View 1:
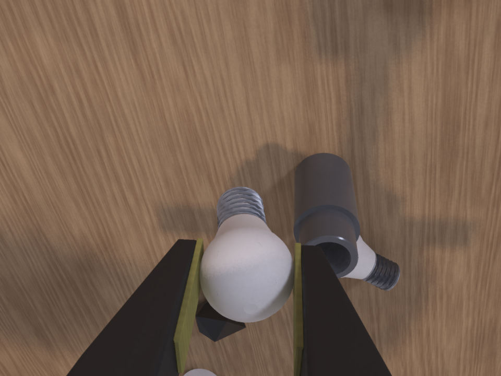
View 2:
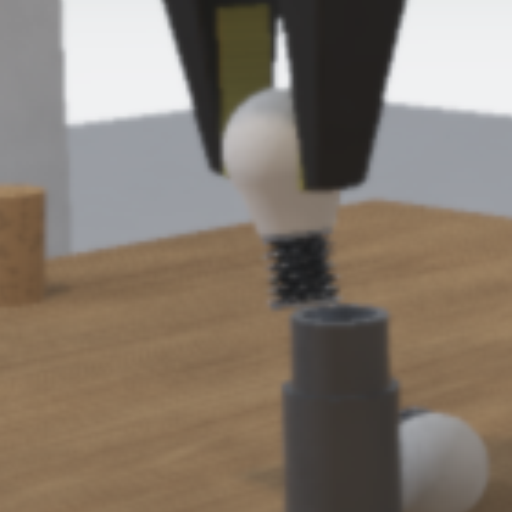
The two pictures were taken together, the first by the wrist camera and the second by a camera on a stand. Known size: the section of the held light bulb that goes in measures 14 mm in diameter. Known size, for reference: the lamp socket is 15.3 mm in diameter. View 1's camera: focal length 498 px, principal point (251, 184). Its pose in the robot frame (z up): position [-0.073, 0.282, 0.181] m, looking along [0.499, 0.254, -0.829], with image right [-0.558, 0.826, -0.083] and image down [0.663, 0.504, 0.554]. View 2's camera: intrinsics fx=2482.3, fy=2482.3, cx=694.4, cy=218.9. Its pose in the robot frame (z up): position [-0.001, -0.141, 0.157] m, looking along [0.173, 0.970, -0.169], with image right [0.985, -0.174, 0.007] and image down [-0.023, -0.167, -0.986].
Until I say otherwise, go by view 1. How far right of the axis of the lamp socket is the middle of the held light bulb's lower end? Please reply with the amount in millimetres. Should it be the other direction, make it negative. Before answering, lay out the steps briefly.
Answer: Leading end at (239, 204), lamp socket at (328, 259)
Gap along the axis ≈ 10.2 mm
Pushed straight in, it lands at (243, 185)
Its miss has a component of 87.8 px left
Scale that way ≈ 3.05 px/mm
Offset = 87.8 / 3.05 = 28.8 mm
Answer: -28.8
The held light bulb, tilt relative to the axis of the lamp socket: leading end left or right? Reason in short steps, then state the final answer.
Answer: Leading end at (239, 204)
30 mm back along its center line: (247, 275)
If it were straight, that would be at (227, 275)
The difference has a component of 19.8 px right
At about 4.02 px/mm, that's 19.8 / 4.02 = 4.9 mm
Its rear end leans asin(4.9 / 30) = 9° that way, so its leading end points left
Answer: left
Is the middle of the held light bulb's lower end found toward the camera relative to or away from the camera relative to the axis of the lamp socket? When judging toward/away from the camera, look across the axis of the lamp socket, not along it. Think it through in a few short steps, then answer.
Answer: View 1: leading end at (239, 204), lamp socket at (328, 259)
View 2: leading end at (305, 305), lamp socket at (339, 313)
Let g be the gap along the axis, d the offset away from view 1's camera, and s the offset to the right in view 1
s ≈ -28.8 mm
In view 1 it looks -17.3 mm out along the axis: 0.67 g + 0.74 d + 0.09 s = -17.3
In view 2 it looks 1.7 mm out along the axis: 0.98 g + 0.12 d + 0.16 s = 1.7
Solving: g = 10.0 mm, d = -28.9 mm
Answer: toward
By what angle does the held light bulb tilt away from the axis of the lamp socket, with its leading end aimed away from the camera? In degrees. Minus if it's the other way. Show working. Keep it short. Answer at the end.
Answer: Leading end at (239, 204)
30 mm back along its center line: (247, 275)
If it were straight, that would be at (227, 275)
The difference has a component of 0.2 px away from the camera
At about 2.96 px/mm, that's 0.2 / 2.96 = 0.1 mm
Its rear end leans asin(0.1 / 30) = 0° that way
Answer: 0
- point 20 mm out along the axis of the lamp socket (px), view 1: (331, 302)
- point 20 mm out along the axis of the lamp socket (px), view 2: (338, 216)
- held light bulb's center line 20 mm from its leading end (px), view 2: (293, 199)
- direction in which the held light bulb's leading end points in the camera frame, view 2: [0.11, 0.99, 0.05]
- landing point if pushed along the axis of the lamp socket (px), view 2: (306, 358)
